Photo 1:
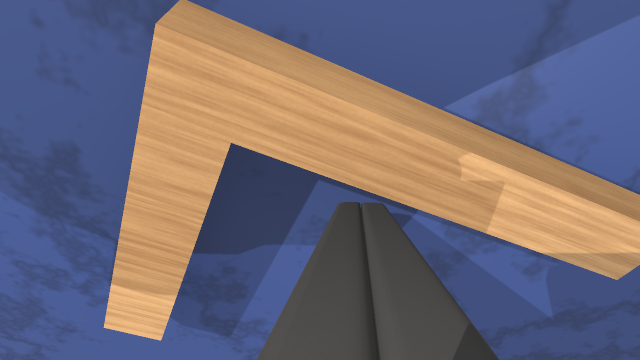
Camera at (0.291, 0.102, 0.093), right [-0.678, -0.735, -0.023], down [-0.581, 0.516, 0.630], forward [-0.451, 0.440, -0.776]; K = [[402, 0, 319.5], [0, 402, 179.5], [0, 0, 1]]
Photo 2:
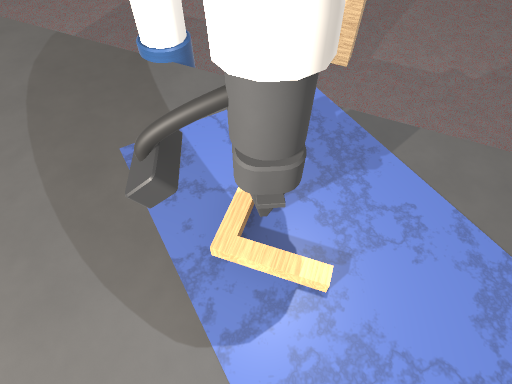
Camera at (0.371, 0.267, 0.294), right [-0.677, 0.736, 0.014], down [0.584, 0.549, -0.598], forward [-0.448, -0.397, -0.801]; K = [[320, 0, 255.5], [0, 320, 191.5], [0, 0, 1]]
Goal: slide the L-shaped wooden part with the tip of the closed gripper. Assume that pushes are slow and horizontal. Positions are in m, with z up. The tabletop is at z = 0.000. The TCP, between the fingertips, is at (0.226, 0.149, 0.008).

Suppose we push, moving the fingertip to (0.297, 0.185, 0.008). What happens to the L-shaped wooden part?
It slides along with almost no turn.

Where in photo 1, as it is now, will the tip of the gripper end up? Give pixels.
(65, 123)

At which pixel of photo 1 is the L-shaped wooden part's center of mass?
(310, 193)

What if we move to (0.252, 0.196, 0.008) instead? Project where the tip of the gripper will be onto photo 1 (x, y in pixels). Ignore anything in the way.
(190, 237)

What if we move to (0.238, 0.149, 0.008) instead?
(331, 186)

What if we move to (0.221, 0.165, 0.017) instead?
(331, 267)

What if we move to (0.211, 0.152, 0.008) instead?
(384, 239)
